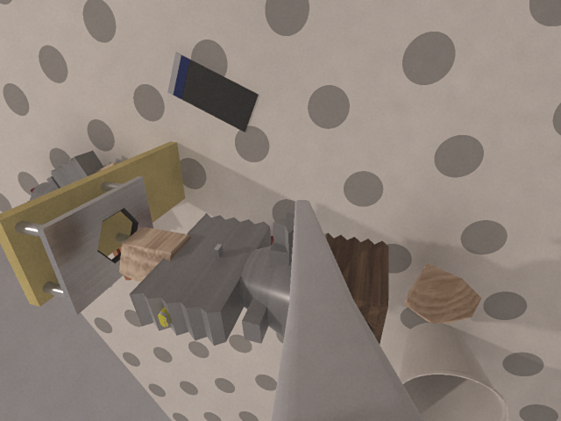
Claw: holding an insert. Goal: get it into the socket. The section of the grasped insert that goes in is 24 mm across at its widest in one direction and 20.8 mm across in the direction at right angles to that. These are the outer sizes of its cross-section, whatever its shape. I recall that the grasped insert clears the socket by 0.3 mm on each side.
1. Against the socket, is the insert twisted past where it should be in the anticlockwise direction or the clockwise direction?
anticlockwise

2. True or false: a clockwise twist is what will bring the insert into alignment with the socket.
True

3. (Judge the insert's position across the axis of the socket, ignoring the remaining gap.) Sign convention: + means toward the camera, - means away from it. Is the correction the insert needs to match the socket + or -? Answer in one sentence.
The correction is -.

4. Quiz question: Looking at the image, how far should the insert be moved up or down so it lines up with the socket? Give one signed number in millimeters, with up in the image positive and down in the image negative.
+6.4 mm

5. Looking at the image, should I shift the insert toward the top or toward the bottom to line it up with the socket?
Shift it toward the top of the image.

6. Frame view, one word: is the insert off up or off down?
down
